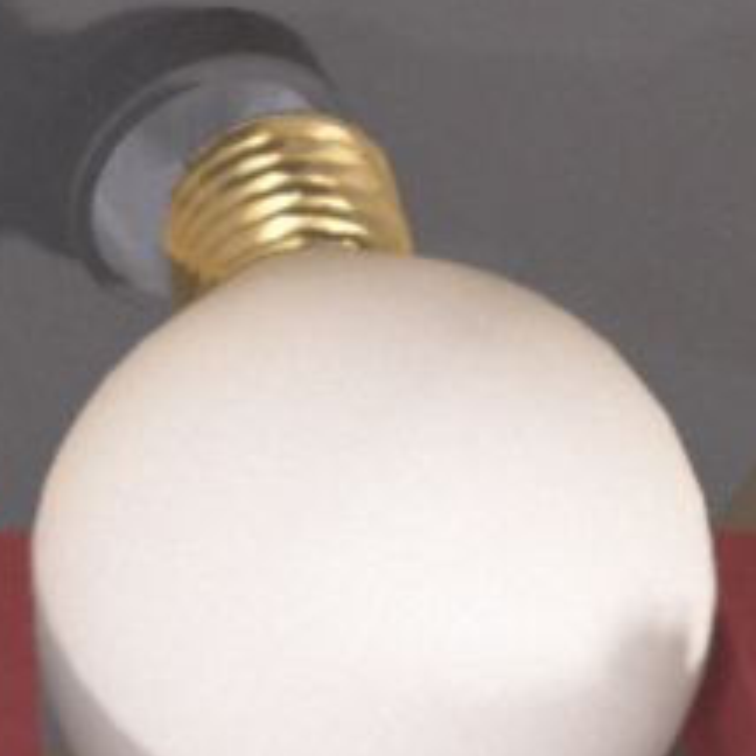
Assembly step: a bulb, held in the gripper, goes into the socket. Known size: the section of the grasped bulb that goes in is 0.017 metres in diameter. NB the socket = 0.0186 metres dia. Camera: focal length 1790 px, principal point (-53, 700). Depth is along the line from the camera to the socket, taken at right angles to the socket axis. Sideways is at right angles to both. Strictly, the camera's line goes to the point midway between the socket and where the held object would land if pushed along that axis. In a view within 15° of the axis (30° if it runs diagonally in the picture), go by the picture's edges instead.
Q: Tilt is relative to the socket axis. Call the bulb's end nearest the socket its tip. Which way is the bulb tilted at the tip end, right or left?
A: Right

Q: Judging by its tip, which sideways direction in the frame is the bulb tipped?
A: Right

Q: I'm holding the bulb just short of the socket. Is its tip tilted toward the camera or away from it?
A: Away from the camera.

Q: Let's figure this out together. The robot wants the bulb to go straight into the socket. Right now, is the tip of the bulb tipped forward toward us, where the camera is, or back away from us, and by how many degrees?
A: Back away from us, 6 degrees.

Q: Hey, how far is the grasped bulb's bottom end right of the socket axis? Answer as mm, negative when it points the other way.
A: +3

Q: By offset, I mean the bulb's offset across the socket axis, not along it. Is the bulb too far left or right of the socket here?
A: right
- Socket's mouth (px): (214, 194)
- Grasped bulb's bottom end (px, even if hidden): (276, 207)
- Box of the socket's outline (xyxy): [92, 81, 335, 296]
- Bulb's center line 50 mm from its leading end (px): (384, 731)
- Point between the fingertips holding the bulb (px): (346, 589)
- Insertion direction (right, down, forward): [-0.19, -0.76, 0.63]
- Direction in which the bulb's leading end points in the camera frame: [0.00, -0.76, 0.65]
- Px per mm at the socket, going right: 14.0
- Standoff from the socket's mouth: 3 mm
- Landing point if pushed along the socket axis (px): (265, 187)
